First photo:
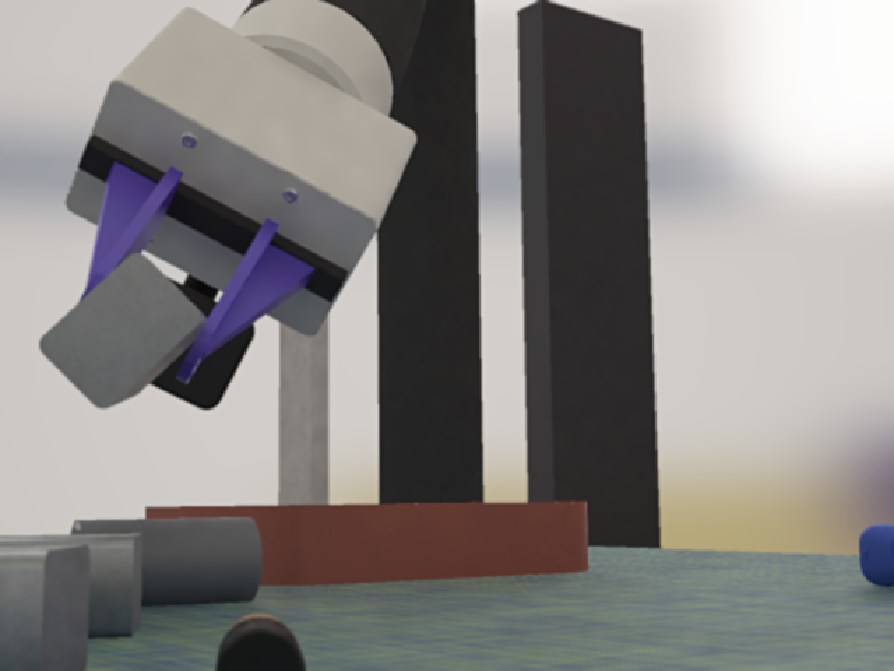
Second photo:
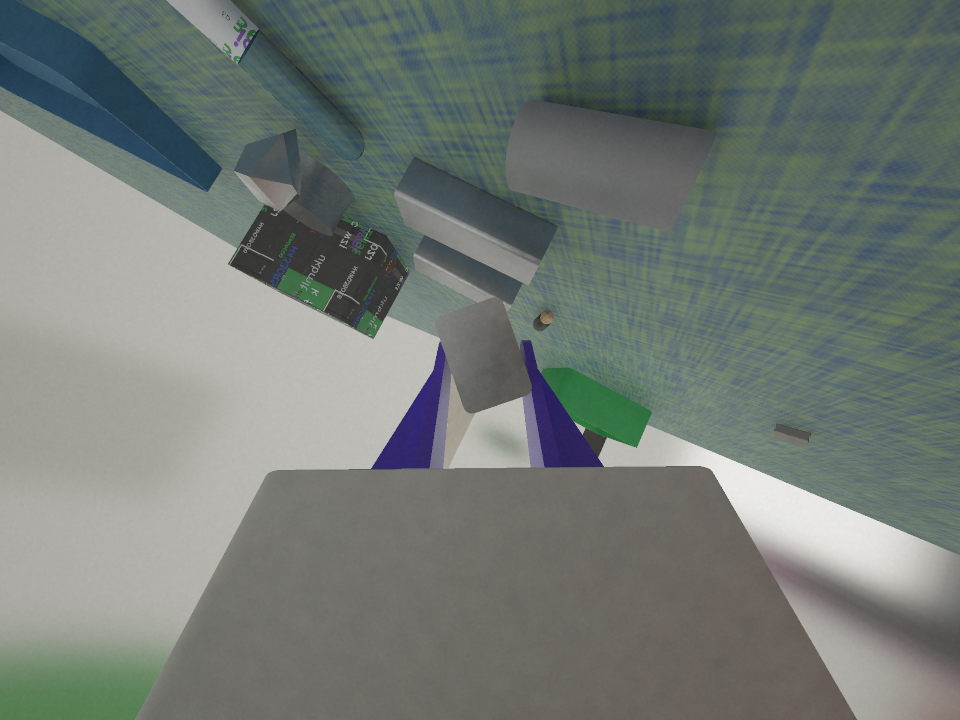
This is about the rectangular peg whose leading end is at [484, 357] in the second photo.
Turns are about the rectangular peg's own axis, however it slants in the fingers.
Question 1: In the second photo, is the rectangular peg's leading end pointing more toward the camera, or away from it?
away

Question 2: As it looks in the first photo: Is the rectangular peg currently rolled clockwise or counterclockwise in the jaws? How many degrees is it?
clockwise, 18.2 degrees

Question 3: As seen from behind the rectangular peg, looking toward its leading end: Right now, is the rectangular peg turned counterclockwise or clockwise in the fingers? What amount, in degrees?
counterclockwise, 18.2 degrees

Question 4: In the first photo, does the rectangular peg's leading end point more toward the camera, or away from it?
toward

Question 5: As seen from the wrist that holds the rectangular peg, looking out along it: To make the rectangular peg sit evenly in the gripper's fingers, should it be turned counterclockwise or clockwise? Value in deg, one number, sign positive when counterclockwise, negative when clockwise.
-18.2
